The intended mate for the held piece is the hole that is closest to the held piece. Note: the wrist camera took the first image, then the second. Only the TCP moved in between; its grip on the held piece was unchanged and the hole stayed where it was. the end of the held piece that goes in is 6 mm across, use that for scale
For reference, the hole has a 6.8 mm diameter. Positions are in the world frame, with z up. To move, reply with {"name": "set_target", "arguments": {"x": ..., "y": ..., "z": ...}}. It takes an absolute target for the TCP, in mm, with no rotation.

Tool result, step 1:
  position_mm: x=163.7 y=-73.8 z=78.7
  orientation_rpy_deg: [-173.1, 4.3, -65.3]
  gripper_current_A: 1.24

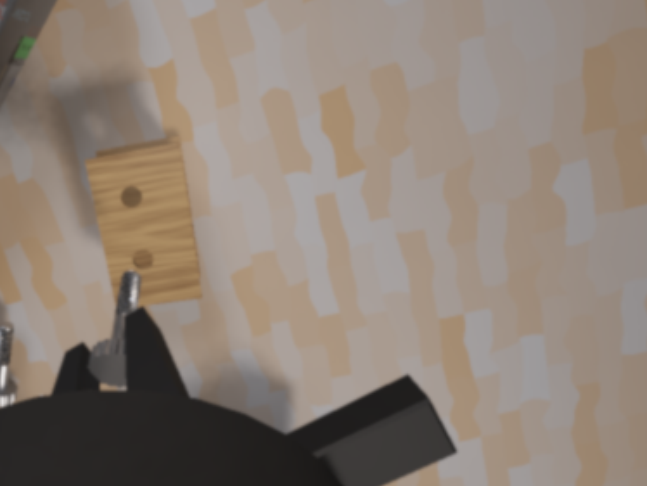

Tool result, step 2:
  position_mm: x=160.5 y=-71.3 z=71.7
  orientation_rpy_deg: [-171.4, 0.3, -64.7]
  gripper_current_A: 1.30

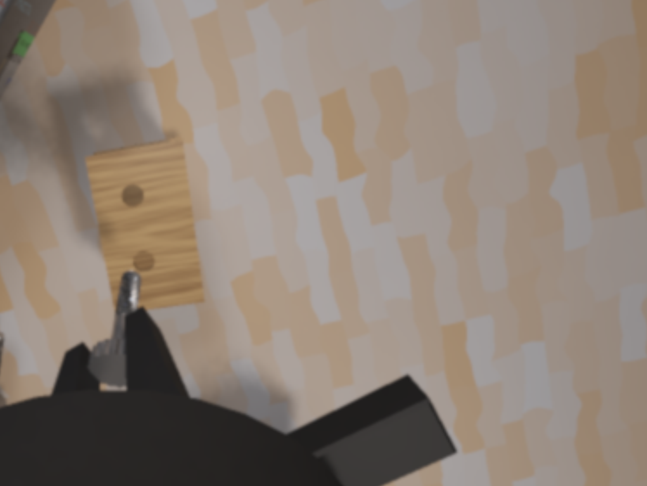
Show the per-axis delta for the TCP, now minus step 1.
x=-3.2 y=2.5 z=-7.0
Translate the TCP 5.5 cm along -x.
{"name": "set_target", "arguments": {"x": 105.5, "y": -71.3, "z": 71.7}}
